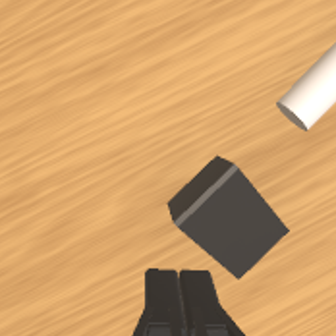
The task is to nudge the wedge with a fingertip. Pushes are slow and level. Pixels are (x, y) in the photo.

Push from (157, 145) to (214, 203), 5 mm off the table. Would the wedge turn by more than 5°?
No.
